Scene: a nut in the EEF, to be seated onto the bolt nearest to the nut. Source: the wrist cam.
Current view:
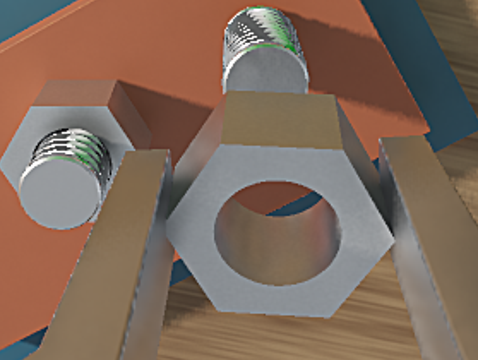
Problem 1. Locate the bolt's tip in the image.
(266, 85)
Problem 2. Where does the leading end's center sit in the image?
(277, 170)
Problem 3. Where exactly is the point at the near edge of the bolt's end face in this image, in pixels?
(261, 47)
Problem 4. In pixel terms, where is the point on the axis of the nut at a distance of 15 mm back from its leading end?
(277, 226)
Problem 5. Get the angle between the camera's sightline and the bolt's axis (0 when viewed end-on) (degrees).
23°
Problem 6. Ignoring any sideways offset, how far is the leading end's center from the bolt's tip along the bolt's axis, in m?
0.0320 m
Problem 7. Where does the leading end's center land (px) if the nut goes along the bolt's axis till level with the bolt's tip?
(267, 96)
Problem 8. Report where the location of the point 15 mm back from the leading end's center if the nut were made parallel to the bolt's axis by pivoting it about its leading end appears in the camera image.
(283, 218)
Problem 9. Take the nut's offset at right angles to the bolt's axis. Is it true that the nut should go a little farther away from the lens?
No
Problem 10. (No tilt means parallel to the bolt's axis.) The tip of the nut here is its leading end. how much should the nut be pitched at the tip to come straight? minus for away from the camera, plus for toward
-5°
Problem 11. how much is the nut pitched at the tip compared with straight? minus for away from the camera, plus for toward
+5°
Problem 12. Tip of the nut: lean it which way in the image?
Left
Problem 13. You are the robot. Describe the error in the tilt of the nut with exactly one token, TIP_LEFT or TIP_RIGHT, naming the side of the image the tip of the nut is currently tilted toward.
TIP_RIGHT
